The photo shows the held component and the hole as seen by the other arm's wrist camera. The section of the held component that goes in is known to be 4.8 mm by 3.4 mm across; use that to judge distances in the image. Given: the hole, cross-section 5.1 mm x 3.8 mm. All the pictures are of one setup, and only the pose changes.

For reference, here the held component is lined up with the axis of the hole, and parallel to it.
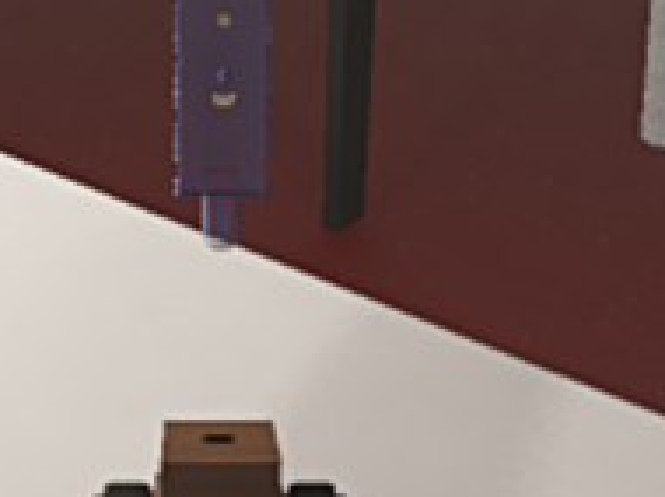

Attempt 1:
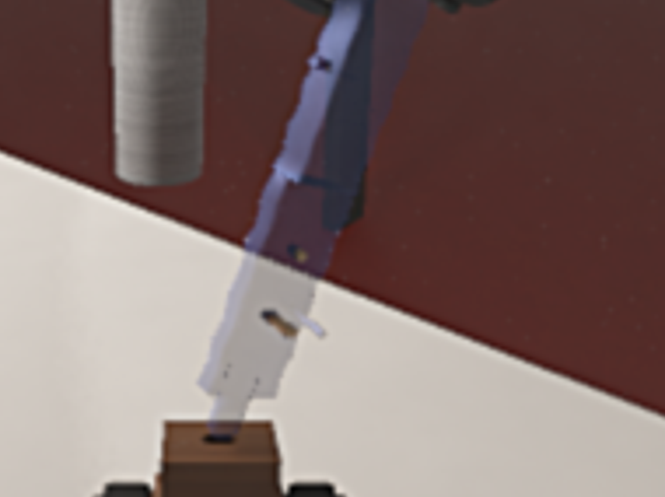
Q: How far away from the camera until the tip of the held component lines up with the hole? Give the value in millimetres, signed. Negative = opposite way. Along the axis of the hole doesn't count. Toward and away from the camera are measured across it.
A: 0.0
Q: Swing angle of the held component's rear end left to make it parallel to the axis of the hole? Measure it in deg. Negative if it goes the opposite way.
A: +18
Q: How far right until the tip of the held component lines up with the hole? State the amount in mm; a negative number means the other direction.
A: 0.0
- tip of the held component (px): (219, 435)

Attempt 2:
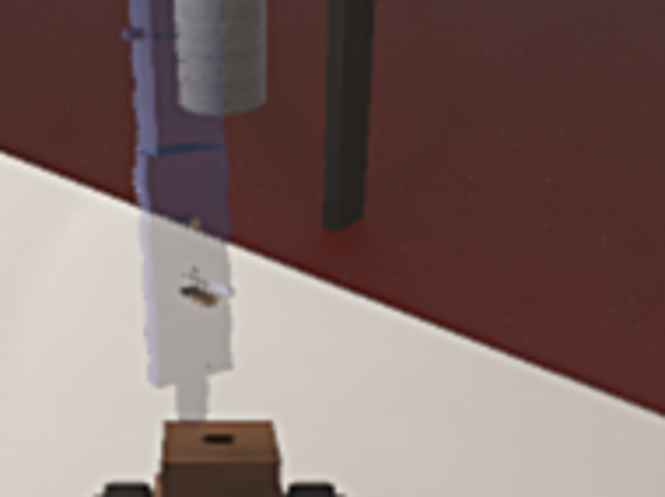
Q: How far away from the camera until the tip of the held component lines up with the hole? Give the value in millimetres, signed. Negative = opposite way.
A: +0.9
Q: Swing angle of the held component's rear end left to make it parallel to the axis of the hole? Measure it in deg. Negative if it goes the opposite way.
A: -2
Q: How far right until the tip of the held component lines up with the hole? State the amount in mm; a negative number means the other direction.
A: +3.8
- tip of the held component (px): (192, 421)
